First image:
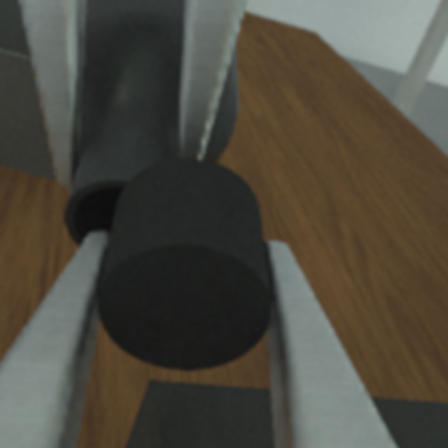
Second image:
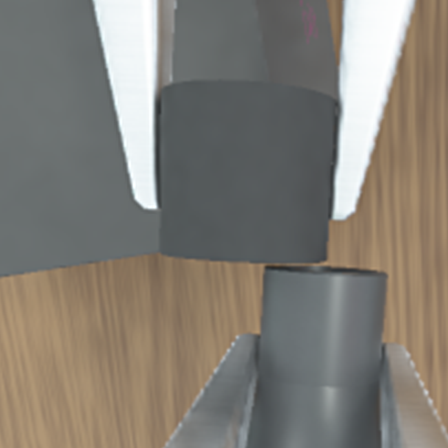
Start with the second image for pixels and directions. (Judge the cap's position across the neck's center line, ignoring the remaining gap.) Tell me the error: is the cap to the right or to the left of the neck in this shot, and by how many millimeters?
To the left, 14.6 millimeters
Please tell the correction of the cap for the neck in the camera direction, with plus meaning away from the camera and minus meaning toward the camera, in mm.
+2.1 mm
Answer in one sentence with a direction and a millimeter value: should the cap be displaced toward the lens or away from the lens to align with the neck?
It should be displaced 2.1 mm away from the lens.
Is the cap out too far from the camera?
No
